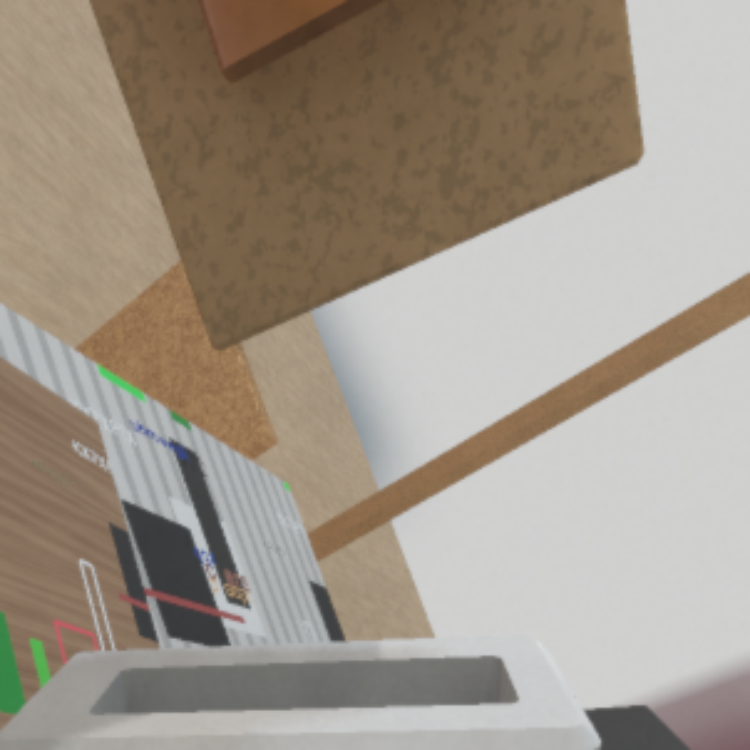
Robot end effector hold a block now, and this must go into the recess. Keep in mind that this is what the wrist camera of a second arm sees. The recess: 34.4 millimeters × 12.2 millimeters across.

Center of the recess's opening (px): (300, 684)
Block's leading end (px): (410, 264)
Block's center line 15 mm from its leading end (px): (356, 40)
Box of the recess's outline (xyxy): [86, 655, 521, 715]
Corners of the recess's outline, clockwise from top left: (122, 668), (500, 655), (521, 703), (86, 715)
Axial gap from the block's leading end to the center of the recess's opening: 30.5 mm
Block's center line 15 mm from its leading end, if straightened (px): (414, 24)
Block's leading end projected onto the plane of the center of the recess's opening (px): (405, 630)
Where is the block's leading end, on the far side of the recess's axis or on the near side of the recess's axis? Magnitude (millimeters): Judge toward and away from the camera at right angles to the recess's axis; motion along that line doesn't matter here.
Far side, 15.2 mm
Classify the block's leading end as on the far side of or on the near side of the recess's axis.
Far side
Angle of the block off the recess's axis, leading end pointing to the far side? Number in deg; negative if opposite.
5
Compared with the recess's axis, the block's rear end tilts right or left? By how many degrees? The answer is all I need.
Left, 17 degrees
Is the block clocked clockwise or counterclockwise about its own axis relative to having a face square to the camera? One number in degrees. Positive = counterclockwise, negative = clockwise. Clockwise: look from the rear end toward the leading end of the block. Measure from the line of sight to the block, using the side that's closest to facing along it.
2
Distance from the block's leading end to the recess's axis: 17.9 mm
